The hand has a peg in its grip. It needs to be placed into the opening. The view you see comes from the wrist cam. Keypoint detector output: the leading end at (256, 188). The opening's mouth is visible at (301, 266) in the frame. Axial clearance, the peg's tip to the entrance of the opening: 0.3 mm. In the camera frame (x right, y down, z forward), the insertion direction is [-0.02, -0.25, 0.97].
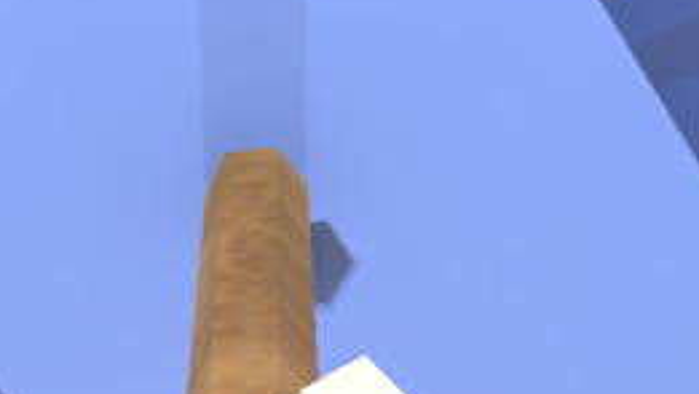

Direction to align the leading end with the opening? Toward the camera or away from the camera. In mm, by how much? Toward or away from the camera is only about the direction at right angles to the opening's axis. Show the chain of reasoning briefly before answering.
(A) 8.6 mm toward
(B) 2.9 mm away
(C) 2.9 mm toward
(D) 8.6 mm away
Leading end at (256, 188), opening at (301, 266)
Gap along the axis ≈ 0.3 mm
Pushed straight in, it lands at (256, 186)
Its miss has a component of 83.7 px toward the camera
Scale that way ≈ 9.75 px/mm
Offset = 83.7 / 9.75 = 8.6 mm
So: D
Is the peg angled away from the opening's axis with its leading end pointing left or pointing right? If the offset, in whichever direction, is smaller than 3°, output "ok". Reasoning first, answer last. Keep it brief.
Leading end at (256, 188)
30 mm back along its center line: (253, 363)
If it were straight, that would be at (266, 355)
The difference has a component of 14.0 px left
At about 13.4 px/mm, that's 14.0 / 13.4 = 1.0 mm
Its rear end leans asin(1.0 / 30) = 2° that way, so its leading end points right
So: ok
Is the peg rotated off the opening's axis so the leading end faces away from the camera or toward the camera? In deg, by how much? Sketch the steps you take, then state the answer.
Leading end at (256, 188)
30 mm back along its center line: (253, 363)
If it were straight, that would be at (266, 355)
The difference has a component of 7.0 px away from the camera
At about 12.03 px/mm, that's 7.0 / 12.03 = 0.6 mm
Its rear end leans asin(0.6 / 30) = 1° that way, so its leading end points toward the camera
So: toward, 1°
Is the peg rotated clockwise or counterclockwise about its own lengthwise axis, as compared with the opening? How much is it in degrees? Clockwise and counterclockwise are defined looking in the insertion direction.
counterclockwise, 5°
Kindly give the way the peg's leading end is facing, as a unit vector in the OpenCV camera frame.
[0.01, -0.27, 0.96]
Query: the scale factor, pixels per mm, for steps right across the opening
10.5
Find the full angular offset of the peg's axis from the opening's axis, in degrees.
2°
